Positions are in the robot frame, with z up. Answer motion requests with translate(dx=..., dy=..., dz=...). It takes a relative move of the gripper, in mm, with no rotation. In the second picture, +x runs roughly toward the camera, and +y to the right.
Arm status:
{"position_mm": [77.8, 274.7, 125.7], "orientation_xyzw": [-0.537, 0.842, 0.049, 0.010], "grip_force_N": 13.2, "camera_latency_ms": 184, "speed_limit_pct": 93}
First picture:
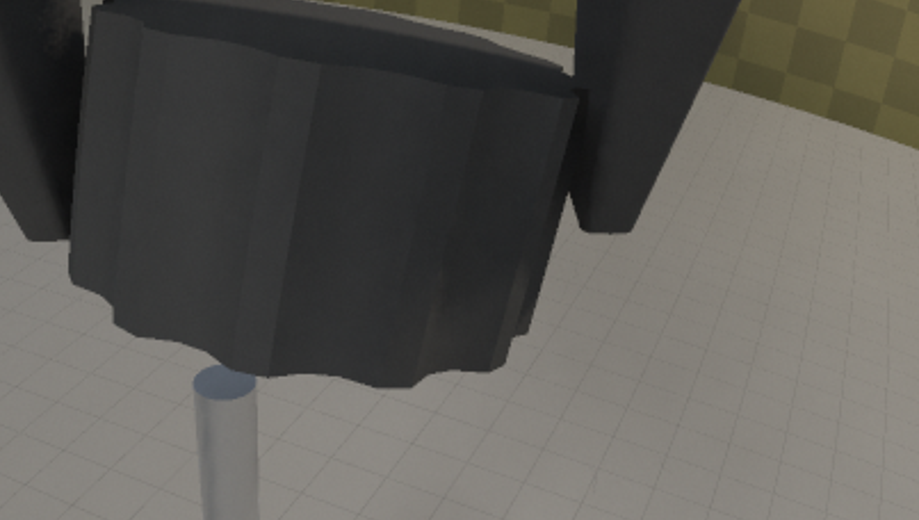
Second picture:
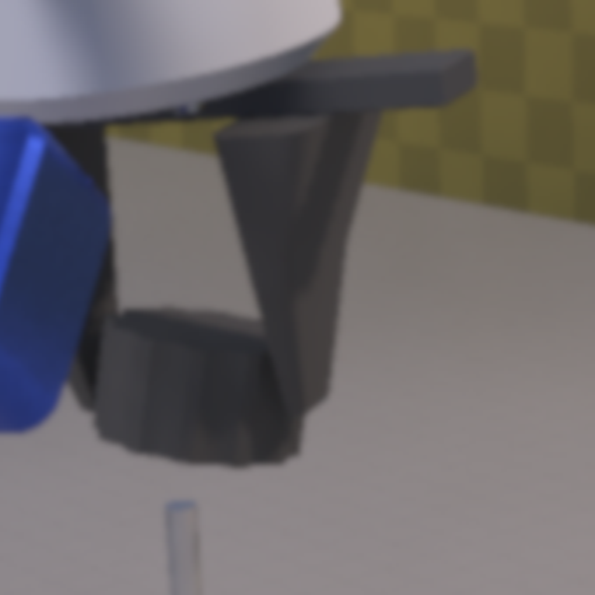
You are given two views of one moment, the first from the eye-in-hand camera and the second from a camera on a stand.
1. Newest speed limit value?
93%
